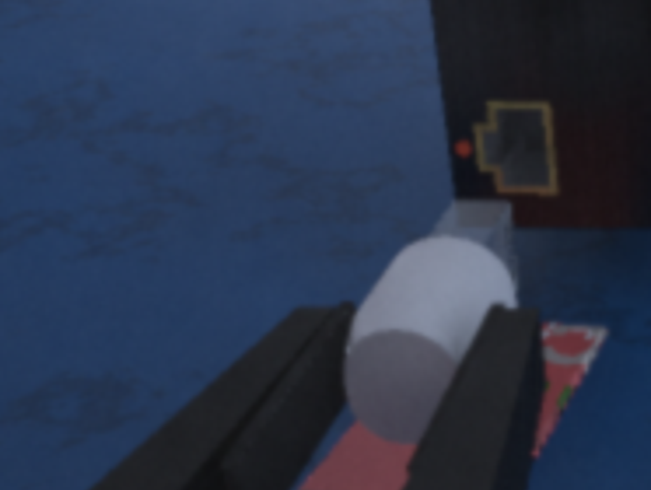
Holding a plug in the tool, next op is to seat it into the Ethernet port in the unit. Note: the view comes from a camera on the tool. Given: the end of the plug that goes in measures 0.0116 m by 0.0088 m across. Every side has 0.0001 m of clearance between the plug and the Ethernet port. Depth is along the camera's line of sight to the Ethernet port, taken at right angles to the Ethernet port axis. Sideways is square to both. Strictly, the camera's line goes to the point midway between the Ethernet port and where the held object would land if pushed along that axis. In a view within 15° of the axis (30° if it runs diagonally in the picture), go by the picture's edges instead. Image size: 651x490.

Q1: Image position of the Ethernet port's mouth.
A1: [523, 148]
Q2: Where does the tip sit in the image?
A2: [487, 243]
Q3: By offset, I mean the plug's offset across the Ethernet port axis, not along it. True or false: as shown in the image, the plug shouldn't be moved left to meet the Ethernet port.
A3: False
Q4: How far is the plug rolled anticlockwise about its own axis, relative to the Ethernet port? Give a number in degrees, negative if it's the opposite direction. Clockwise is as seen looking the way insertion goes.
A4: 0
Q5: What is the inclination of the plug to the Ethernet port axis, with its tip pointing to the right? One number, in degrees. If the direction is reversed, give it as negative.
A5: 0
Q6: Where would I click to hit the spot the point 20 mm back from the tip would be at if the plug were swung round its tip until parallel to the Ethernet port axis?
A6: [442, 321]
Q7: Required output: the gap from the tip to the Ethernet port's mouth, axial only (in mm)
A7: 32 mm
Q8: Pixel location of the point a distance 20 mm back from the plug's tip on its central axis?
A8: [442, 321]
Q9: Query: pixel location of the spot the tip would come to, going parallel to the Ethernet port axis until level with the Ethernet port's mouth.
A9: [541, 151]
